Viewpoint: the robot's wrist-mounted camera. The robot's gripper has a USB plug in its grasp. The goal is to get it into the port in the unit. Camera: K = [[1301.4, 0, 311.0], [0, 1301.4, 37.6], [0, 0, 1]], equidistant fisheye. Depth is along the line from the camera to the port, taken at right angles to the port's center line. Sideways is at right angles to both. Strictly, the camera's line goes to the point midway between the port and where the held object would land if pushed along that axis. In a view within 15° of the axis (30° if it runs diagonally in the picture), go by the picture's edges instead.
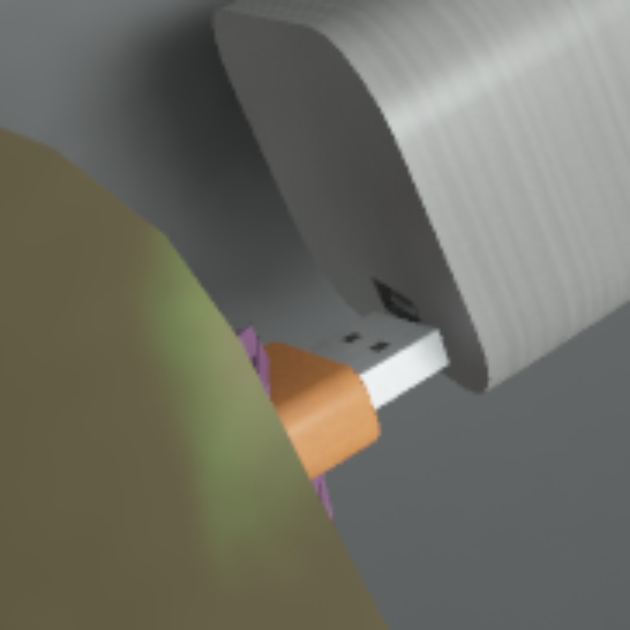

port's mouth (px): (398, 305)
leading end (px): (411, 336)
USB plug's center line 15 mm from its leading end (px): (302, 400)
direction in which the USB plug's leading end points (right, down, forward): [0.79, -0.34, 0.51]
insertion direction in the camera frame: [0.86, -0.44, 0.28]
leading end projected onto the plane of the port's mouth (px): (433, 323)
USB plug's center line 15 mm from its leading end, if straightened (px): (294, 404)
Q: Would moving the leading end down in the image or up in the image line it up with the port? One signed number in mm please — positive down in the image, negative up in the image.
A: -3.8
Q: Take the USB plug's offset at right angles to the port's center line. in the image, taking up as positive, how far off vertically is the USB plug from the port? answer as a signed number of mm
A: -3.8 mm
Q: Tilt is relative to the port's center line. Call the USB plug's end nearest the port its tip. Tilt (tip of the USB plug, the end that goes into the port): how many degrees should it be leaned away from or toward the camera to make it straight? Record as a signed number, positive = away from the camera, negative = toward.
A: -15°
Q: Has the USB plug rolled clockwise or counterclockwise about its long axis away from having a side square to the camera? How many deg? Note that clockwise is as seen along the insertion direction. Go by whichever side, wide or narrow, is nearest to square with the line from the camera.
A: clockwise, 27 degrees
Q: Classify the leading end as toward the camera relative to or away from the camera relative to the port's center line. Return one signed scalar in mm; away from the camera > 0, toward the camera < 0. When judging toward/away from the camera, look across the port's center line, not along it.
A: -9.4
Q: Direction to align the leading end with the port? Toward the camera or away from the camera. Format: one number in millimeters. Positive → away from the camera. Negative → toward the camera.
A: 9.4
